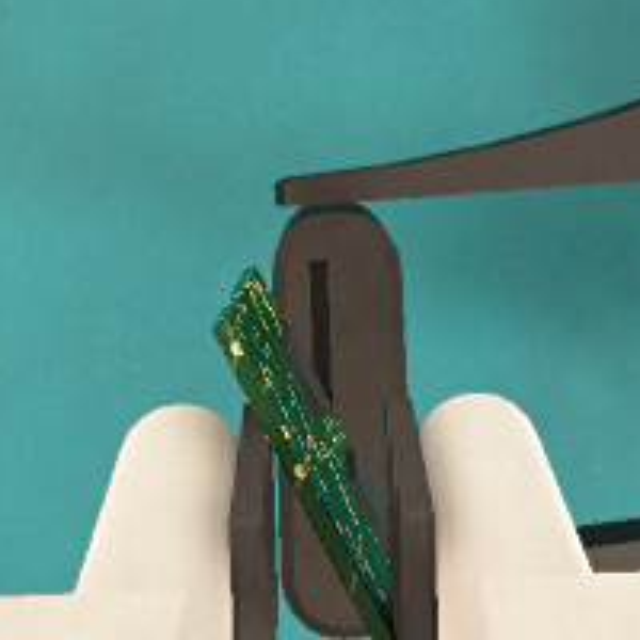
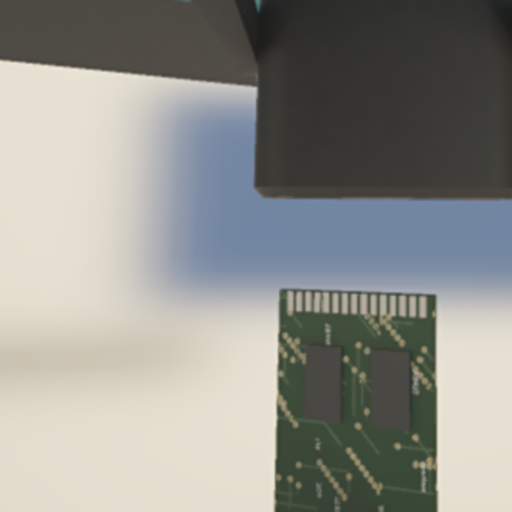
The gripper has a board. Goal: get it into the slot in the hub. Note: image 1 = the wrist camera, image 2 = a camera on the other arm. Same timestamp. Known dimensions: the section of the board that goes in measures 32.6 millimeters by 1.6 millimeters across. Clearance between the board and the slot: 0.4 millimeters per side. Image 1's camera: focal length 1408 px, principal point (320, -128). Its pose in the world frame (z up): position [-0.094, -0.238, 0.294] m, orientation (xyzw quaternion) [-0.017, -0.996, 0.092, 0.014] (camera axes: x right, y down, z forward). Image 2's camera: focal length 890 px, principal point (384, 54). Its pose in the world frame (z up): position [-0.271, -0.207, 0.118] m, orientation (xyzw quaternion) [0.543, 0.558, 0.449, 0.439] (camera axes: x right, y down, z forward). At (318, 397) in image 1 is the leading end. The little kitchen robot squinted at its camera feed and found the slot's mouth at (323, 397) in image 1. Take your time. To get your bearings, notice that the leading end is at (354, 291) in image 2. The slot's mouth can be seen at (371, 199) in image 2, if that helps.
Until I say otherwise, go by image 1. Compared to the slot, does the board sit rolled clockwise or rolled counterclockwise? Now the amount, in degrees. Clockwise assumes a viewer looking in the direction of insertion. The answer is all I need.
Counterclockwise, 27°
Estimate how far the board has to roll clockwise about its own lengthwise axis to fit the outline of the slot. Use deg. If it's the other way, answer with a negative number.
27
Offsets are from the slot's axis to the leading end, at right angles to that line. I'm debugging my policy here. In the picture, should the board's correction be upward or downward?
Downward
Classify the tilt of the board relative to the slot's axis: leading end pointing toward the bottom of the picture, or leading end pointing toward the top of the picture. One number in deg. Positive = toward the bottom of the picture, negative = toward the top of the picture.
0
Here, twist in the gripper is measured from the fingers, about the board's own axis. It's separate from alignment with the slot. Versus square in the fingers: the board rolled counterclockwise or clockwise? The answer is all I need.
Counterclockwise
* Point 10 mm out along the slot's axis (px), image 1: (323, 413)
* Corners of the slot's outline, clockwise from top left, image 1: (309, 260), (327, 259), (337, 539), (318, 540)
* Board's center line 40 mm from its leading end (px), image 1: (317, 483)
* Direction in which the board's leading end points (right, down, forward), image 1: [0.00, 0.18, 0.98]
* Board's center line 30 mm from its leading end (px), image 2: (353, 461)
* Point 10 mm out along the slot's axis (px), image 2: (371, 252)
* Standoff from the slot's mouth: 17.2 mm
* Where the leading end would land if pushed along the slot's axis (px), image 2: (356, 199)
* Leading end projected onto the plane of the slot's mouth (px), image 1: (318, 372)
